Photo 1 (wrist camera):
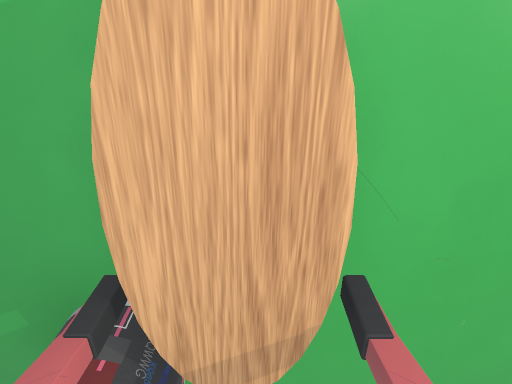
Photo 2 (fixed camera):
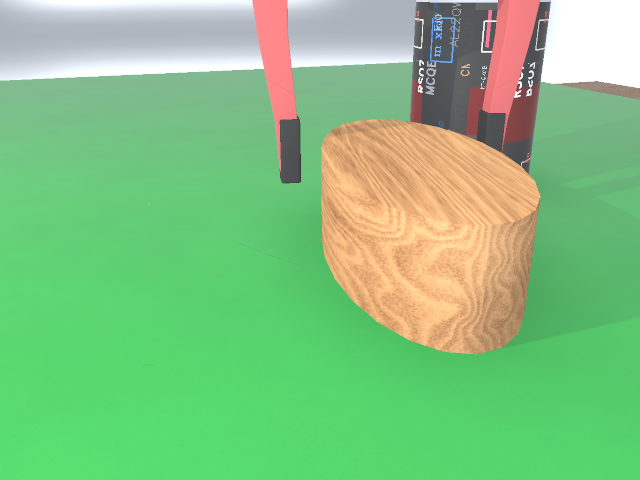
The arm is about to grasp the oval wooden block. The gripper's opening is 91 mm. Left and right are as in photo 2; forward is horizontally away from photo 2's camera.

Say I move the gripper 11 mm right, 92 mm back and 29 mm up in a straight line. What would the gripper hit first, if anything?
Nothing
